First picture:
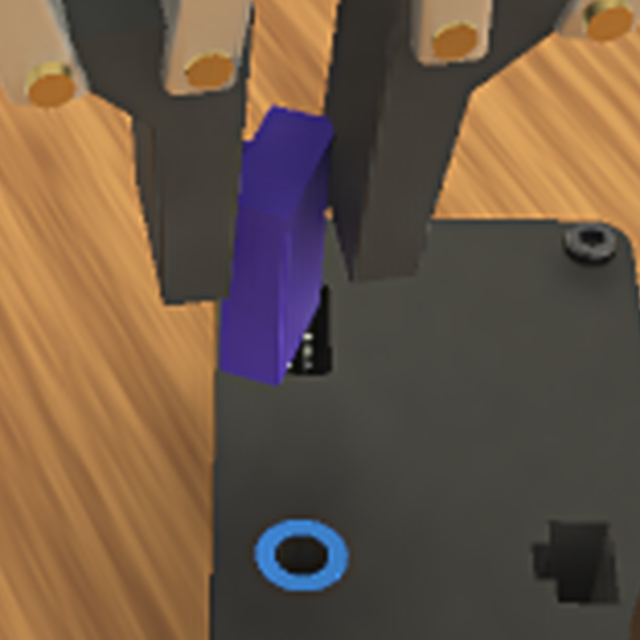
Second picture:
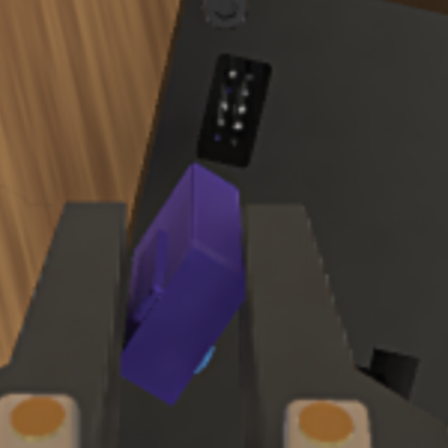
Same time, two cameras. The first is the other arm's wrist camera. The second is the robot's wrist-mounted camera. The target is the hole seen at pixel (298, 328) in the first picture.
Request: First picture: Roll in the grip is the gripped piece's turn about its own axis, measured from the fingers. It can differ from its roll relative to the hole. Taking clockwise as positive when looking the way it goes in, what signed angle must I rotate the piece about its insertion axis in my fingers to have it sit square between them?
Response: -31°
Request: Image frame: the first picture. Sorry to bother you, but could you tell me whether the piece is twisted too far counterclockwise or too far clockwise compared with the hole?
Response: Clockwise
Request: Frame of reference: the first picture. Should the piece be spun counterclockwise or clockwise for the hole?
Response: Counterclockwise
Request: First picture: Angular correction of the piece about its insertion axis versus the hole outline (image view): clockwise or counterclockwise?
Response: counterclockwise
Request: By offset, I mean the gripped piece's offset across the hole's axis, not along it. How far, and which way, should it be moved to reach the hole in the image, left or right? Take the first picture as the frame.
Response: 3.3 mm right
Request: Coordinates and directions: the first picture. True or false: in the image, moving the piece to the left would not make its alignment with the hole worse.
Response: False
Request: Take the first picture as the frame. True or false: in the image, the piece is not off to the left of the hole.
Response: False
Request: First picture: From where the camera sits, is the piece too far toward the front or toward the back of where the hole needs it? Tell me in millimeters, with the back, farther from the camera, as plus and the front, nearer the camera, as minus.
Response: -12.9 mm
